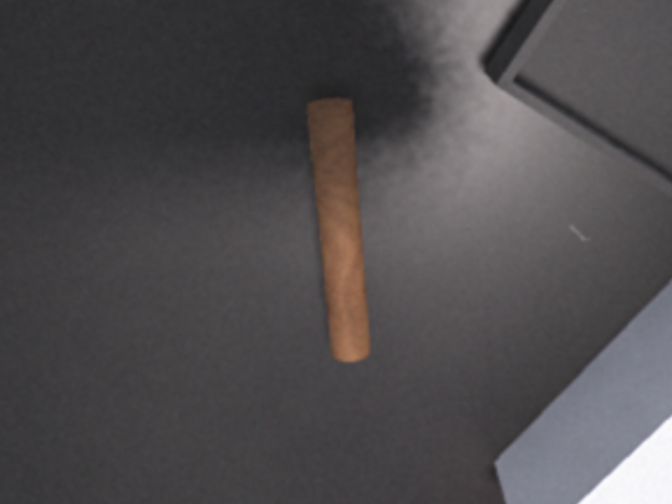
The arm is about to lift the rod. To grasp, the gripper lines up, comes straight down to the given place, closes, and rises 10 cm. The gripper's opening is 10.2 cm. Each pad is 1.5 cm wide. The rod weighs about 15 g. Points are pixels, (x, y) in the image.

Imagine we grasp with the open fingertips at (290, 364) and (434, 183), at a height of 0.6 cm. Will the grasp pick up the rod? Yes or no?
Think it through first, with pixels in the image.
Way in: clear.
The fingers overlap it by 1.1 cm from their tips.
Width at the pads: 3.8 cm
Once gripped, the pads press on it head-on.
Weight: about 15 g
Center of mass: (340, 236), 2.8 cm horizontally from the middle of where it's gripped
The pads can hold that.
Answer: Yes
